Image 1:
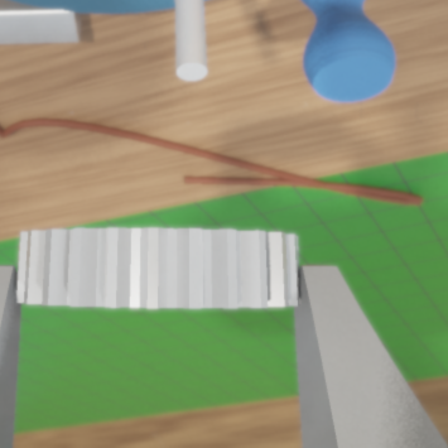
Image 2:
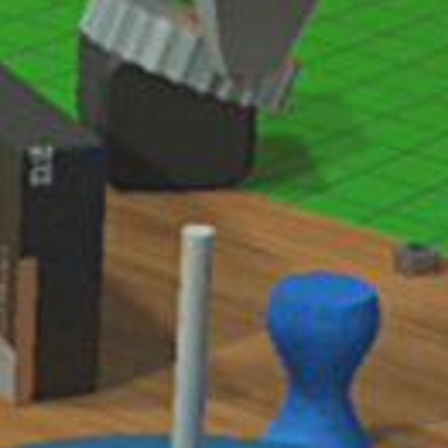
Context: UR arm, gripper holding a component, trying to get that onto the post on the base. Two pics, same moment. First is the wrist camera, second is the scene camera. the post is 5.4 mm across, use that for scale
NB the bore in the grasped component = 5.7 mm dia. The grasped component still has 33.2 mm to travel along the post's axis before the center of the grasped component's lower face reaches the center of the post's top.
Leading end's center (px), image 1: (158, 235)
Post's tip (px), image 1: (191, 71)
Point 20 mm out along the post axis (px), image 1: (195, 176)
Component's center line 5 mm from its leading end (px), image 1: (158, 273)
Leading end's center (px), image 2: (181, 67)
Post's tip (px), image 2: (198, 230)
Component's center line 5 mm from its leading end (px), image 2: (192, 41)
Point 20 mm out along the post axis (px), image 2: (203, 124)
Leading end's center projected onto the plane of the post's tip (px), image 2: (172, 246)
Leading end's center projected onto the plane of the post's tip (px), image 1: (158, 44)
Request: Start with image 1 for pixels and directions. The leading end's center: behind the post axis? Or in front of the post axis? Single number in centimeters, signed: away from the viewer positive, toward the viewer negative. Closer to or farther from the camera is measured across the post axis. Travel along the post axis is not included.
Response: -0.8
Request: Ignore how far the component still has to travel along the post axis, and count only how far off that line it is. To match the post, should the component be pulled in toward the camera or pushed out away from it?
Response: Pushed out
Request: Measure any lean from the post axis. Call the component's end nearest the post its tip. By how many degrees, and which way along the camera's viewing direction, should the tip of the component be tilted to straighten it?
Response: 22° away from the camera
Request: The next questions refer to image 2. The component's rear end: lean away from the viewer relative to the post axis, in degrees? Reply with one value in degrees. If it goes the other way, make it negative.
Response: 10
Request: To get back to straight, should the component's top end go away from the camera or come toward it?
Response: Toward
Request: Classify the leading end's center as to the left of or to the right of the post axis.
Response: Left
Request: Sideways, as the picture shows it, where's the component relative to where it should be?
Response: Too far left
